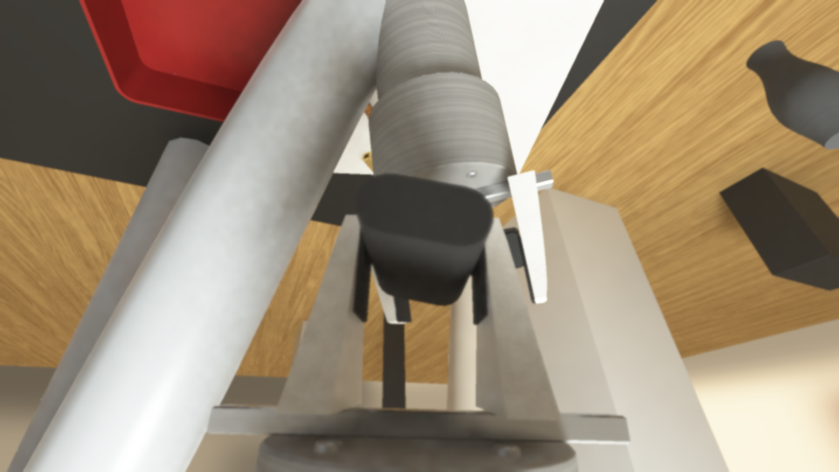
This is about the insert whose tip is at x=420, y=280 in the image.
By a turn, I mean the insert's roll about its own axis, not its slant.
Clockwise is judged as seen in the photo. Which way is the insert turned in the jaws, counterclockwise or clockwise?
clockwise
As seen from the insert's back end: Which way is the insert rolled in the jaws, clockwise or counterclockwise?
clockwise
